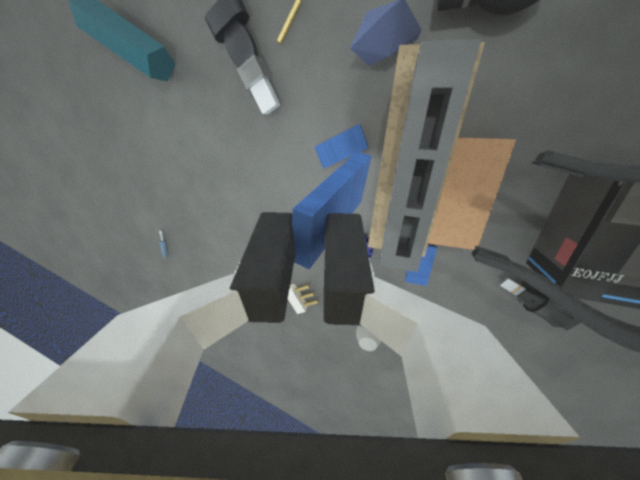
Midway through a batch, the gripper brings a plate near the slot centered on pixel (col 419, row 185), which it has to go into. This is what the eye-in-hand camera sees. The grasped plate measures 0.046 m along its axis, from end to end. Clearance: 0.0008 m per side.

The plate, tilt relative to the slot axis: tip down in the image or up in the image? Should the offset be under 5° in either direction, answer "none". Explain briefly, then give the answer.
Tip at [359, 178]
30 mm back along its center line: [326, 214]
If it were straight, that would be at [345, 194]
The difference has a component of 22.8 px down in the image
At about 2.97 px/mm, that's 22.8 / 2.97 = 7.7 mm
Its tail end leans asin(7.7 / 30) = 15° that way, so its tip points up in the image
Answer: Up

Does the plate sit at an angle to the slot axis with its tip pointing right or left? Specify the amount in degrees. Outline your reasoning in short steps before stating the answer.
Tip at [359, 178]
30 mm back along its center line: [326, 214]
If it were straight, that would be at [345, 194]
The difference has a component of 19.6 px left
At about 2.99 px/mm, that's 19.6 / 2.99 = 6.6 mm
Its tail end leans asin(6.6 / 30) = 13° that way, so its tip points right
Answer: Right, 13°

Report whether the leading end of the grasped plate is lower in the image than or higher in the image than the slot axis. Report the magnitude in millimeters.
Higher, 4.9 mm

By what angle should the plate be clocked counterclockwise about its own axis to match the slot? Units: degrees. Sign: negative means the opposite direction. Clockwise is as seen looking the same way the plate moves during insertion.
8

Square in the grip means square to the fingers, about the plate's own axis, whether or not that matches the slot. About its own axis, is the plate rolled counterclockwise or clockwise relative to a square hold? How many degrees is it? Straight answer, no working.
Clockwise, 5°
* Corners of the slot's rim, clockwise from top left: [416, 158], [434, 160], [422, 210], [405, 207]
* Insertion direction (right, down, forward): [0.29, -0.40, 0.87]
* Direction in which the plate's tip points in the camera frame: [0.48, -0.58, 0.65]
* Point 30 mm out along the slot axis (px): [426, 201]
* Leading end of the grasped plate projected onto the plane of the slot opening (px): [364, 172]
